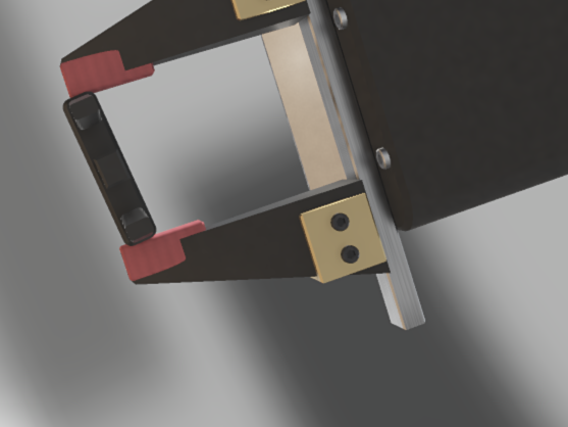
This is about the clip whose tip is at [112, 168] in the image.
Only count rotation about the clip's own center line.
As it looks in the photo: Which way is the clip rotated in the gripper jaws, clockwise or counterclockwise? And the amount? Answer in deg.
Counterclockwise, 7 degrees
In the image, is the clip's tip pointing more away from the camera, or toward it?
Toward
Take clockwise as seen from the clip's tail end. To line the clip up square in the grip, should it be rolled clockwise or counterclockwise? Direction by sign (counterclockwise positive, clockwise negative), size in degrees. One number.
7
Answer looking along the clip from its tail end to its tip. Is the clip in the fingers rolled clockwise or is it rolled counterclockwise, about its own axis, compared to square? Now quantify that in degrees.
Clockwise, 7 degrees
